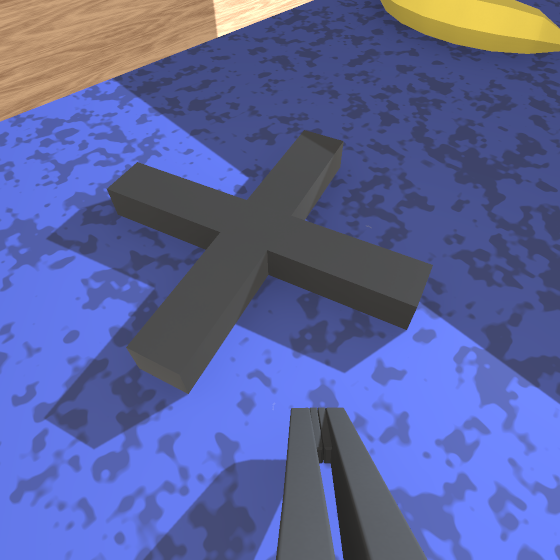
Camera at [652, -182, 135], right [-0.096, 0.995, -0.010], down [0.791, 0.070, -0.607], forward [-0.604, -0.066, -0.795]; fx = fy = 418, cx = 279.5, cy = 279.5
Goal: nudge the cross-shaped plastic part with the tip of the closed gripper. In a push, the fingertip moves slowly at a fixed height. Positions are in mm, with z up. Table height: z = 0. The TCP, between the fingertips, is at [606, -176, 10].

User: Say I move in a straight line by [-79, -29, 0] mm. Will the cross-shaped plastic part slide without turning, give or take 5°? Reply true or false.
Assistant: true

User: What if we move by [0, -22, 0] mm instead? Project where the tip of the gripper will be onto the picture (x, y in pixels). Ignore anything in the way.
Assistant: [246, 407]

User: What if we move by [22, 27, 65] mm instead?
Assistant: [527, 422]
